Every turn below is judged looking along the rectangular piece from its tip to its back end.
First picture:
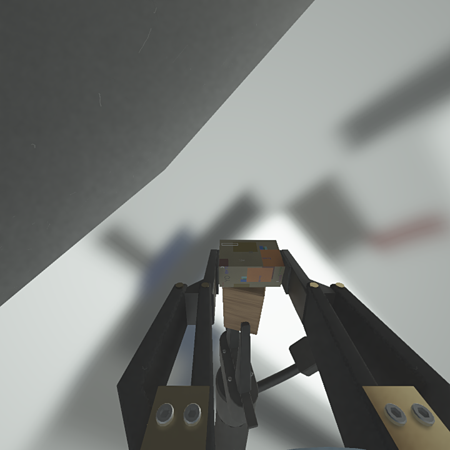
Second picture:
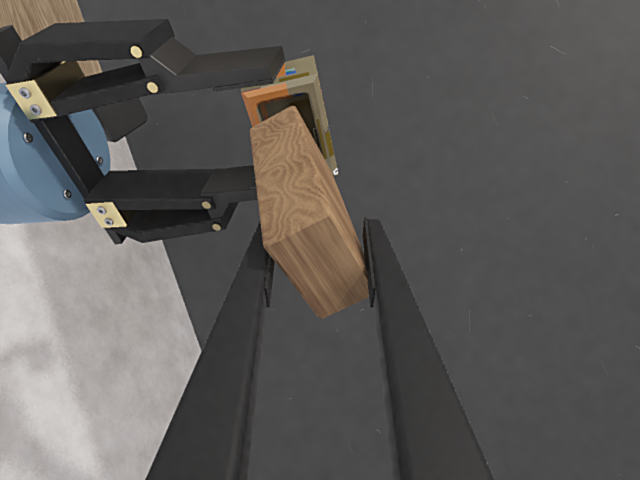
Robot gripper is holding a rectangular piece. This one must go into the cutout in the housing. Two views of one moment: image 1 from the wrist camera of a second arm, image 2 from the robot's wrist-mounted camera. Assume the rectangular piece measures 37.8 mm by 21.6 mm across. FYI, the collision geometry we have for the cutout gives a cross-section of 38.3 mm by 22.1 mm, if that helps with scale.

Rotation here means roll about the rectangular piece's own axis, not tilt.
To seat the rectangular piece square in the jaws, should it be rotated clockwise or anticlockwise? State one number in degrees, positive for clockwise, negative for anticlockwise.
-26

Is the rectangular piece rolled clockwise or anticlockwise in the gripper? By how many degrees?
clockwise, 26°

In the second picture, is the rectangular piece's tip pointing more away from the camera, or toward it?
away
